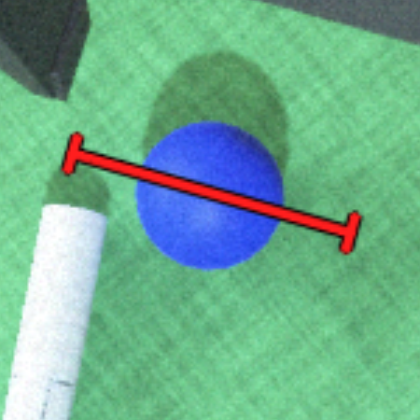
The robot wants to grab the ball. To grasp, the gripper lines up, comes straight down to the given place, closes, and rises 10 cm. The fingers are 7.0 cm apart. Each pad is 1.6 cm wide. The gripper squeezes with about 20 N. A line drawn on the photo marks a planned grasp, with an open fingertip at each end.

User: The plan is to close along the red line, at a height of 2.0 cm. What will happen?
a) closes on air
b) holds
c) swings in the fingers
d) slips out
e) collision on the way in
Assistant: b
